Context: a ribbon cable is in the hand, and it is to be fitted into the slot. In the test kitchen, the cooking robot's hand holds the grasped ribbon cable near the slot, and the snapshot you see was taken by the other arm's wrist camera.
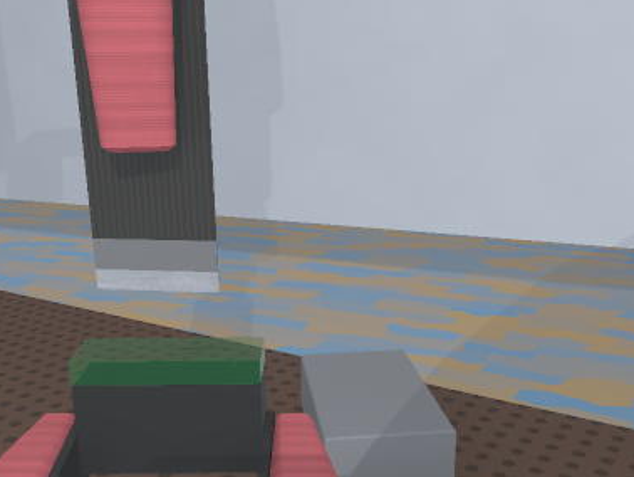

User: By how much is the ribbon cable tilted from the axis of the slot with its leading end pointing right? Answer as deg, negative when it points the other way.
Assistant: 0.0

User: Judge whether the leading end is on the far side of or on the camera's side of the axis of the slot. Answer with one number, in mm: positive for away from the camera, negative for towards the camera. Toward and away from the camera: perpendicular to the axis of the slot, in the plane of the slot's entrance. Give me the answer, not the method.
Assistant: 5.0

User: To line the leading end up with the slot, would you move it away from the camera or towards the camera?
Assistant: Towards

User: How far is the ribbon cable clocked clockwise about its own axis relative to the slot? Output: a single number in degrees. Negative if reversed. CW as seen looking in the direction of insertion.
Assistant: 6.6

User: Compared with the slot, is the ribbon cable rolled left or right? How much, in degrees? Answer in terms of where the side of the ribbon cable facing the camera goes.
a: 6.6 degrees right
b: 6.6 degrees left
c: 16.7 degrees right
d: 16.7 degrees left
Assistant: b

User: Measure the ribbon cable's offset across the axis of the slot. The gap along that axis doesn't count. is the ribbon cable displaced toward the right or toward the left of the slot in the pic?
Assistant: toward the left

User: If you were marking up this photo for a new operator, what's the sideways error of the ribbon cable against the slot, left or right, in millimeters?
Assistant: Left, 1.3 mm

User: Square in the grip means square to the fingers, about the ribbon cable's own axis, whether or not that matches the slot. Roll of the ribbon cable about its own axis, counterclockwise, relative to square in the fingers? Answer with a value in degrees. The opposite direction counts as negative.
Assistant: -16.9

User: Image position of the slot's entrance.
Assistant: (169, 348)

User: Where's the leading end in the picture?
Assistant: (158, 290)

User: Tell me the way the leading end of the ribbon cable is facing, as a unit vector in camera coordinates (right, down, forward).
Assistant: [0.00, 0.95, 0.32]

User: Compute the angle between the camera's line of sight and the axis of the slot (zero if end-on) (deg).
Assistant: 68.4

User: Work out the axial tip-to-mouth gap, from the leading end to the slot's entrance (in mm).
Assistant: 10.0

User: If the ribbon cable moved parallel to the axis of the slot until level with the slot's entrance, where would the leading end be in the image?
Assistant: (162, 339)
